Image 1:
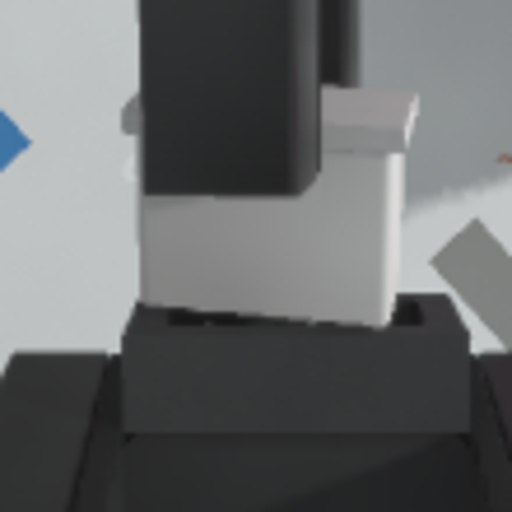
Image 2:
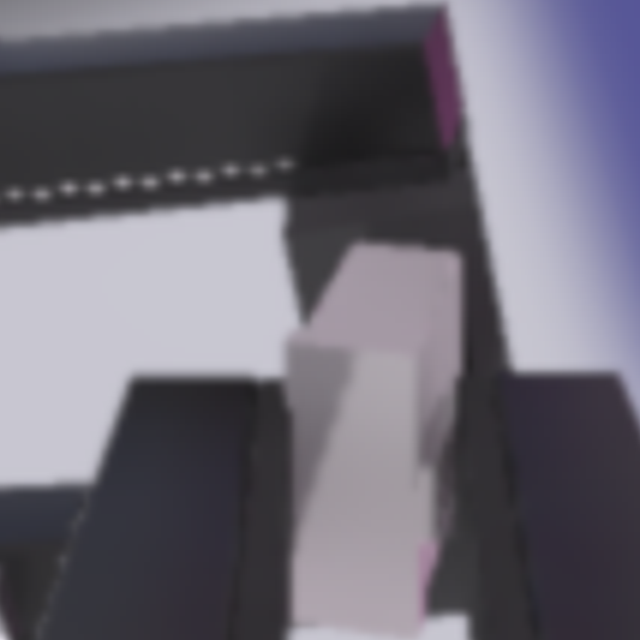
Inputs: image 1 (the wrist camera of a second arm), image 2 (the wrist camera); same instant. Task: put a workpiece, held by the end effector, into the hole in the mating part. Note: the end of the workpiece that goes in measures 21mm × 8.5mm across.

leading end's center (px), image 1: [271, 295]
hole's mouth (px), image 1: [295, 312]
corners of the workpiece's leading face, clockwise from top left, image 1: [164, 263], [399, 284], [388, 330], [138, 306]
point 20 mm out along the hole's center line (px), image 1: [295, 78]
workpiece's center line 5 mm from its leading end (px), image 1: [271, 241]
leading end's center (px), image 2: [406, 369]
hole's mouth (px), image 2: [414, 383]
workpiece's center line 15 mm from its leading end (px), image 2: [360, 475]
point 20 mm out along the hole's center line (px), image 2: [425, 520]
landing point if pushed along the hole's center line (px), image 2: [405, 360]
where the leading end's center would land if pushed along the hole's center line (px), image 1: [271, 313]

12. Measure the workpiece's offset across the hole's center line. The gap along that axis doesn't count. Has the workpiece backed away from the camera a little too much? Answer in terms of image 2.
No

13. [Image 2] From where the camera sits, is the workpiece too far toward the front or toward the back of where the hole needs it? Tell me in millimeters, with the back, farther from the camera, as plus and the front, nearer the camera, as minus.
-2.0 mm

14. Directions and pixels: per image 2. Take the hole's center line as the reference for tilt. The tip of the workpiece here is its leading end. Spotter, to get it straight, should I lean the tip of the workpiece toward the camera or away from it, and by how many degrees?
Away from the camera, 2°

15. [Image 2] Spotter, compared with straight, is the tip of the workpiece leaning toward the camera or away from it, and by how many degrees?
Toward the camera, 2°

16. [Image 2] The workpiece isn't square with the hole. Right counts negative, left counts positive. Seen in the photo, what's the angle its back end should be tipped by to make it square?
-14°

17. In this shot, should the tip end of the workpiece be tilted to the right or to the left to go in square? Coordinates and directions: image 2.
It should be tilted to the left.

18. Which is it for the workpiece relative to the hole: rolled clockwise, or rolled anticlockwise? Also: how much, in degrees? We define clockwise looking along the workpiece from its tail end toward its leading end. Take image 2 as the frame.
clockwise, 11°

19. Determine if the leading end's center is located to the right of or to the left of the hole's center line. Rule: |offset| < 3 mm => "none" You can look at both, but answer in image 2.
none
